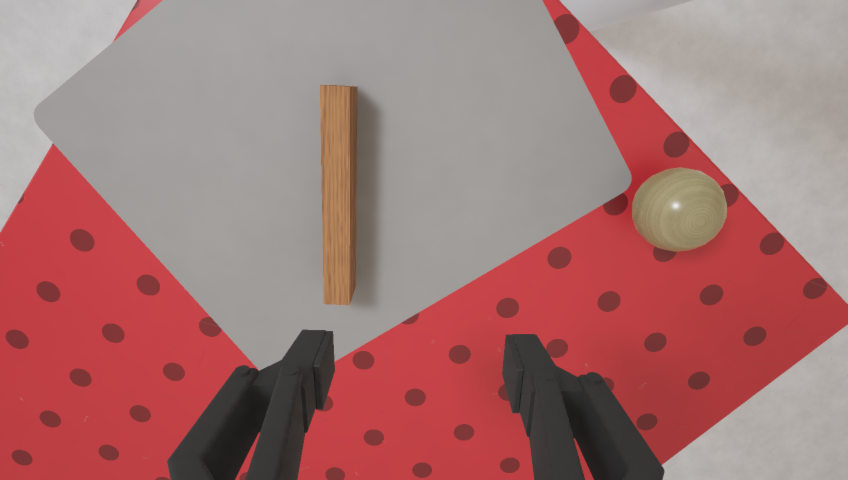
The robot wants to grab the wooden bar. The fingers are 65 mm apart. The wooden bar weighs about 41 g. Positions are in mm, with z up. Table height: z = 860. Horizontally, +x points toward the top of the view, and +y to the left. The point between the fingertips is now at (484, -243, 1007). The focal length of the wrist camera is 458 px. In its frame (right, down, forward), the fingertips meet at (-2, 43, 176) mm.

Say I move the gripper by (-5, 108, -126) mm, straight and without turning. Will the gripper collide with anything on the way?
Yes.
